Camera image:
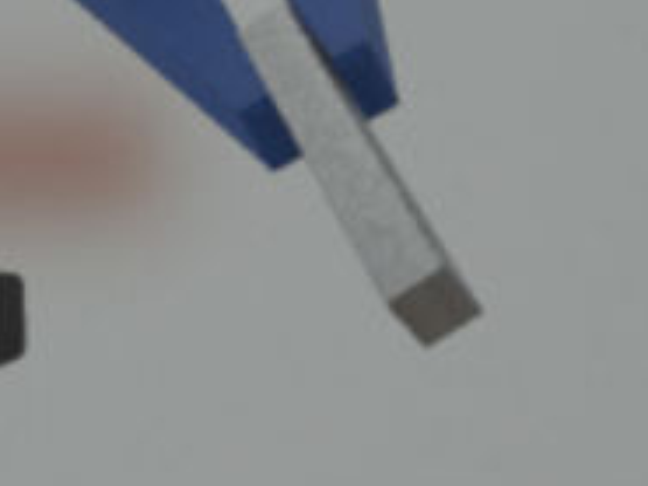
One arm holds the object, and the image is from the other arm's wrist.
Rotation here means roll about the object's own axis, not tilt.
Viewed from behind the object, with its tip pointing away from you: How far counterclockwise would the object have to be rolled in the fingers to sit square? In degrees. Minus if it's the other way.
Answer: 8
